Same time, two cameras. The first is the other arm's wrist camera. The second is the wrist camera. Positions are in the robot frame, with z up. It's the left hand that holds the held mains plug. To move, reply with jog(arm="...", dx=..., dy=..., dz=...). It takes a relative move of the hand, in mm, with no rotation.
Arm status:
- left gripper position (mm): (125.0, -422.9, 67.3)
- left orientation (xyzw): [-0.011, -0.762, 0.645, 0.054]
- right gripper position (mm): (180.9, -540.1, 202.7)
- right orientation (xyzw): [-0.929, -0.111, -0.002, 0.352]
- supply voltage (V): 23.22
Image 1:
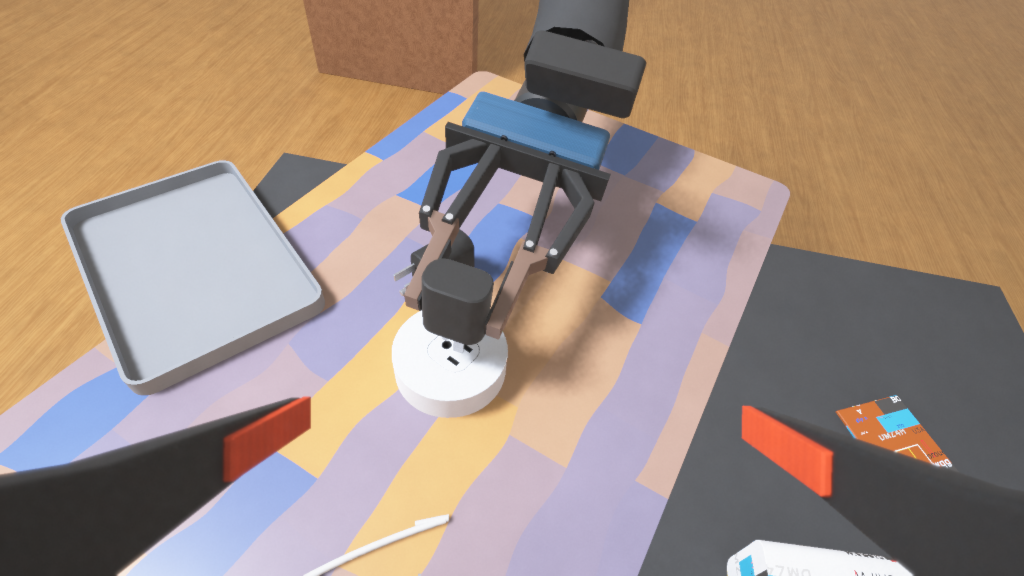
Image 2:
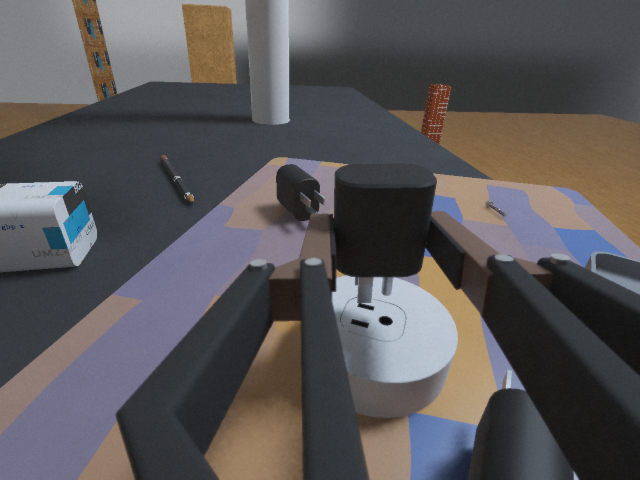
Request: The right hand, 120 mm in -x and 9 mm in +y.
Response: jog(arm="right", dx=-120.0, dy=9.0, dz=0.0)
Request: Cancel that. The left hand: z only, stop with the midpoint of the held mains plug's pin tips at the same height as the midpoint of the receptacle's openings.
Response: jog(arm="left", dx=0.0, dy=0.0, dz=-13.2)
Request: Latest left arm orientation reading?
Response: [-0.011, -0.762, 0.645, 0.054]
